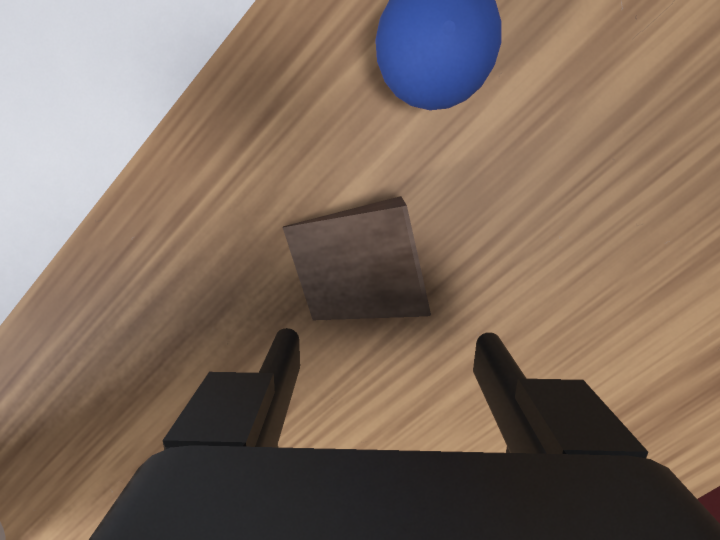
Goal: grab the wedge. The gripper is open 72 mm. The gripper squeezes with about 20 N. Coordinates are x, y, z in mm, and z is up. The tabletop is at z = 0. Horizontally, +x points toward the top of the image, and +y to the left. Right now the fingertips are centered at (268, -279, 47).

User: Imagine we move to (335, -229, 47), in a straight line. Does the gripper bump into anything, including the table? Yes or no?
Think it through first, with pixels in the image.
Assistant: Path of the gripper's tip: (386, 351) to (252, 190)
Height above the table: 47 mm to 47 mm
Nothing is in the way.
Answer: No

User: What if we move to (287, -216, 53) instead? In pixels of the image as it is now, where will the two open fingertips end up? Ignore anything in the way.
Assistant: (134, 313) and (318, 317)

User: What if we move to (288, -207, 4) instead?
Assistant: (170, 271) and (311, 274)

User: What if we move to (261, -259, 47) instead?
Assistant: (252, 364) and (422, 367)

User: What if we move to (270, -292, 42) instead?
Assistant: (330, 340) and (499, 343)

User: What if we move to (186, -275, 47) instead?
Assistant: (300, 499) and (449, 503)

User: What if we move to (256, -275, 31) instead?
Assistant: (299, 355) and (453, 359)
